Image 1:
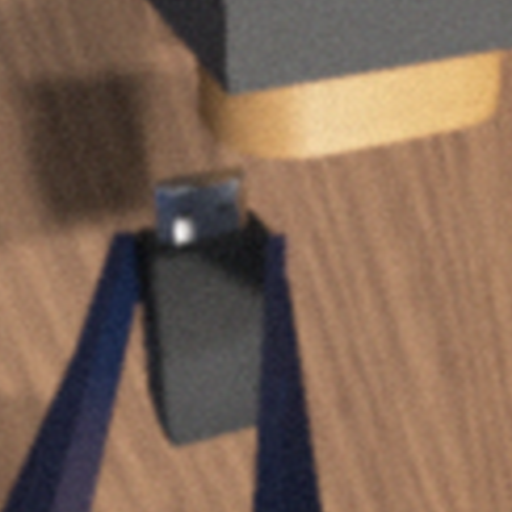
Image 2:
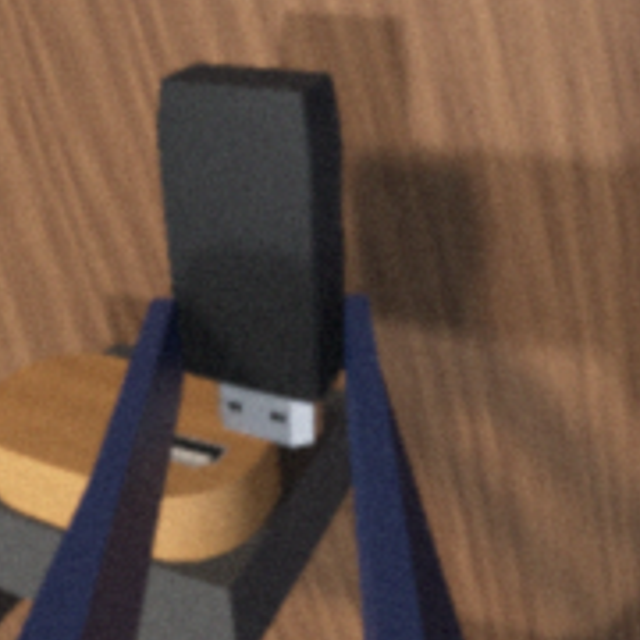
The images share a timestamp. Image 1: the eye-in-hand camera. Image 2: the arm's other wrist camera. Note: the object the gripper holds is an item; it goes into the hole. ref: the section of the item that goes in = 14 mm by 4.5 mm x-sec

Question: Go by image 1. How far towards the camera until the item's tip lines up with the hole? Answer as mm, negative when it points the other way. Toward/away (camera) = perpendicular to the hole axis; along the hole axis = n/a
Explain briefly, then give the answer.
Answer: Image 1: leading end at x=200, y=178, hole at x=293, y=124
Image 2: leading end at x=265, y=428, hole at x=172, y=446
Let g be the gap along the axis, d the offset away from image 1's camera, and s the offset to the right in image 1
s ≈ -13.7 mm
In image 1 it looks 7.9 mm out along the axis: 0.9 g - 0.43 d - 0.02 s = 7.9
In image 2 it looks 0.8 mm out along the axis: 0.8 g + 0.59 d + 0.15 s = 0.8
Solving: g = 6.5 mm, d = -4.0 mm
=> -4.0

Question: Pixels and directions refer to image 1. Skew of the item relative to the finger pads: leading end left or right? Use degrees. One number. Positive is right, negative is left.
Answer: 0
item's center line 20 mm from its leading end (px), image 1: x=205, y=291
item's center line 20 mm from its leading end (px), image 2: x=257, y=295
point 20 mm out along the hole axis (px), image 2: x=157, y=324
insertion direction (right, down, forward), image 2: [0.04, 0.94, 0.33]
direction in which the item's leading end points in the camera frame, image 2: [0.04, 0.94, 0.33]
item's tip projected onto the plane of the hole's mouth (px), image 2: x=268, y=467
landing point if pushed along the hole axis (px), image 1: x=198, y=138

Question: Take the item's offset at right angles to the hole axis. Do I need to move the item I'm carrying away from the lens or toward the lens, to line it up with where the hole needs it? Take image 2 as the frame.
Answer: I need to move it away from the lens.

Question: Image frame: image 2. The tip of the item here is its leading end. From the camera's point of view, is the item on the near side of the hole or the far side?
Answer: The near side.
